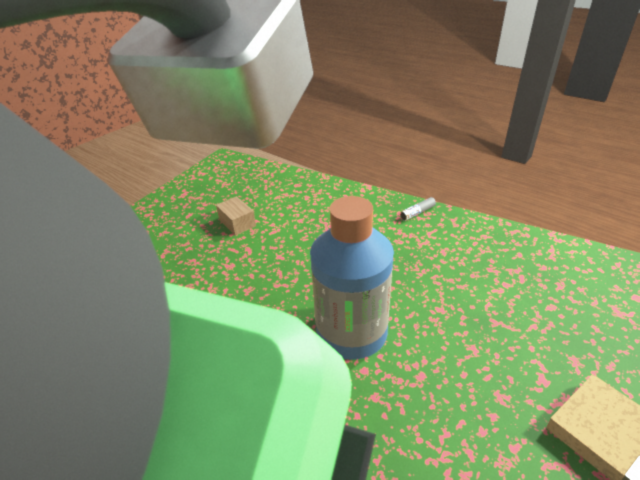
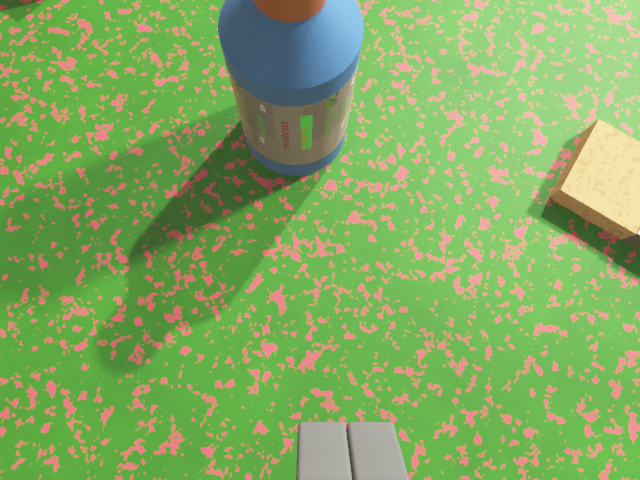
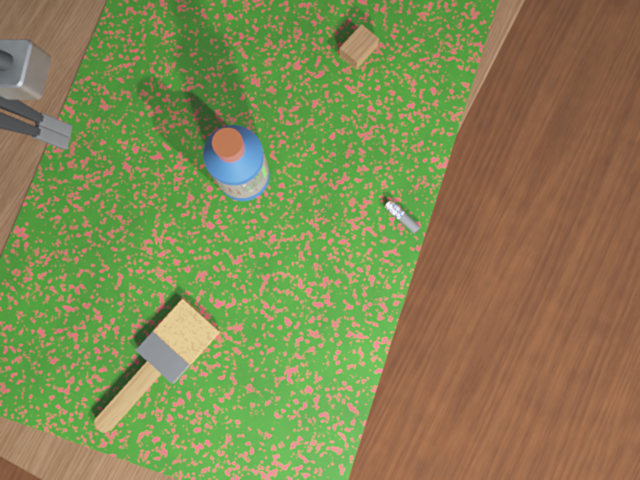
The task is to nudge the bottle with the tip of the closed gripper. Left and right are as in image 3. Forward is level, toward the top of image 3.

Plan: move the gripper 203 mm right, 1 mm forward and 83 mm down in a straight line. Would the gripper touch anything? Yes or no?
Yes
